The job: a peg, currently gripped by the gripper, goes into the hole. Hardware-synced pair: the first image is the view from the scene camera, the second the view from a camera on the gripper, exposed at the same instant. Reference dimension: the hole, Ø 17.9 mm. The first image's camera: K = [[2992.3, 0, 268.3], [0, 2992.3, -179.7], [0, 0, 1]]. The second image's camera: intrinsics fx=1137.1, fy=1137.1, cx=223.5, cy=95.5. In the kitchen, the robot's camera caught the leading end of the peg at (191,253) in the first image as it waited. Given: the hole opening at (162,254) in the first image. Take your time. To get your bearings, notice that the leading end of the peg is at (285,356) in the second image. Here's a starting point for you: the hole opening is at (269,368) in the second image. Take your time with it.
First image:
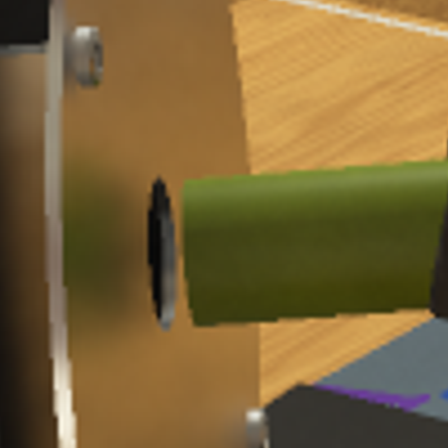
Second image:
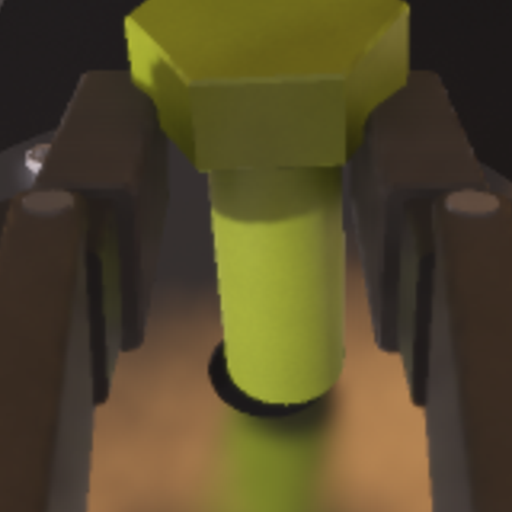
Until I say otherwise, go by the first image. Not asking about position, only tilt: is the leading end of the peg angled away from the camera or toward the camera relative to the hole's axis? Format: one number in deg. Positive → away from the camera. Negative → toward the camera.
-3

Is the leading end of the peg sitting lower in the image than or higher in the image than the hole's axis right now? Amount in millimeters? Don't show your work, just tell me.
0.0 mm

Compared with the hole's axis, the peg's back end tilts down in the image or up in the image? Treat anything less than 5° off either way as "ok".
ok

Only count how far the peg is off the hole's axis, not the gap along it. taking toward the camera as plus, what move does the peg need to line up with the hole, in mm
-2.6 mm

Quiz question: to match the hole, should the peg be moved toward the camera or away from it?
Away from it
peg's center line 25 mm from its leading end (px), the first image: (407,236)
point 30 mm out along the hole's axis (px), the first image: (418,240)
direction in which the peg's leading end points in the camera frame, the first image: [-0.99, 0.09, 0.09]
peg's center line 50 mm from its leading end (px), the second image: (268,69)
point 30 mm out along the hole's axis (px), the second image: (270,214)
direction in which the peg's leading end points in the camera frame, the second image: [0.07, 0.81, 0.58]
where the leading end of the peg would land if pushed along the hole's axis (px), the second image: (285,374)
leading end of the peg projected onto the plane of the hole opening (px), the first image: (158,254)
